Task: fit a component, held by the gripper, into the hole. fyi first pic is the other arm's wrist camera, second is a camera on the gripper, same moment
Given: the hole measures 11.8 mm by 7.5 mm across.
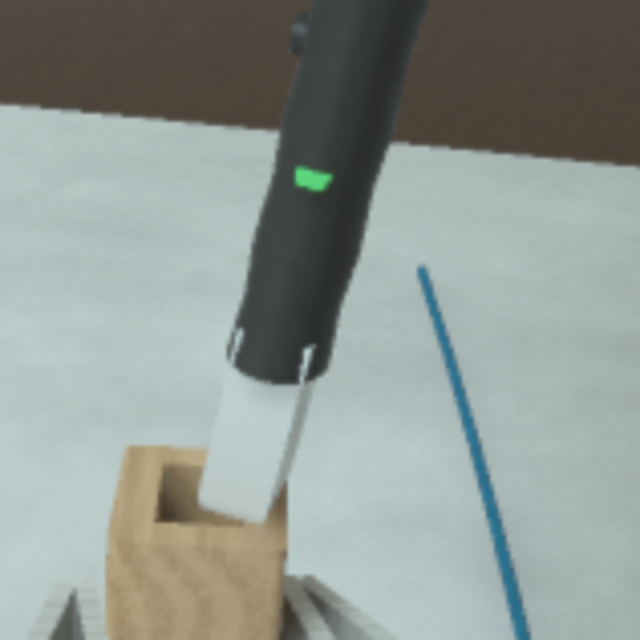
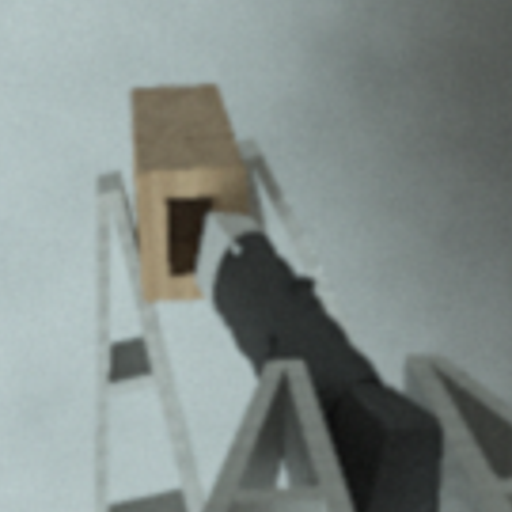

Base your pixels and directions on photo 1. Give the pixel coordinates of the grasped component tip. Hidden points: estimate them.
(242, 495)

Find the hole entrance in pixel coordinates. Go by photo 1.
(200, 494)

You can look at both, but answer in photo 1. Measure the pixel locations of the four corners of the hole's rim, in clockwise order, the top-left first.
(163, 463), (244, 467), (241, 527), (154, 522)

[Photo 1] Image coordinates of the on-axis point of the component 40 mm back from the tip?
(363, 24)

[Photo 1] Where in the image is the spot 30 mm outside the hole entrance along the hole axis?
(219, 157)

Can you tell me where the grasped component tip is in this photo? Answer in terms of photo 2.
(220, 246)

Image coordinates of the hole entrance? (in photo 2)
(193, 236)

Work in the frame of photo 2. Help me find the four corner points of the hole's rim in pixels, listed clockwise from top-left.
(165, 197), (219, 195), (220, 274), (168, 276)

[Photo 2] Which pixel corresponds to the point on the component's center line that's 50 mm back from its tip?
(333, 402)

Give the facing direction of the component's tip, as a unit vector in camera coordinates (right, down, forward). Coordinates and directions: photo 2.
[-0.19, -0.40, 0.90]

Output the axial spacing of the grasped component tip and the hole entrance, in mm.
0.8 mm

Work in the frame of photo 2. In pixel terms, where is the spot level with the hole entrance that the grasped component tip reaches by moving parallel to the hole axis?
(219, 244)

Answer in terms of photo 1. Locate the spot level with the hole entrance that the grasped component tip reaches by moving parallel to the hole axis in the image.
(241, 503)

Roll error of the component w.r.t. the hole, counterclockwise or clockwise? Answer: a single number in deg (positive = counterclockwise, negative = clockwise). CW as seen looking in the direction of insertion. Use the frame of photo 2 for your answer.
-12.3

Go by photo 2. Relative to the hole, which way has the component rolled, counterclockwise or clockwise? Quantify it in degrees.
clockwise, 12.3°

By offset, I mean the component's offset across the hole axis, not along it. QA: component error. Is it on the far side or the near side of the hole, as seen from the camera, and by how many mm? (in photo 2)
Far side, 2.0 mm

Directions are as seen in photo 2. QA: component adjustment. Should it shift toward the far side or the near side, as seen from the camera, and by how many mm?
Near side, 2.0 mm

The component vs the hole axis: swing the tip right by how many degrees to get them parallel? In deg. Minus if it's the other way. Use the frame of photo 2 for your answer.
9.2

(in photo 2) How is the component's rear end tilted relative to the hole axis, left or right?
right

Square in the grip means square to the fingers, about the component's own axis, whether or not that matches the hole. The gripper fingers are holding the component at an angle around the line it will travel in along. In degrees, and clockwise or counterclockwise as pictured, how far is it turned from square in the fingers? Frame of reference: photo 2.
12.2 degrees, clockwise

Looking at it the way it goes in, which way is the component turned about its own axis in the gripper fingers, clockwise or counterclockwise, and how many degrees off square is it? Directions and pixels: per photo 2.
12.2° clockwise

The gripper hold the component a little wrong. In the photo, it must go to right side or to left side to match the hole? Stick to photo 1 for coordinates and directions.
Left side
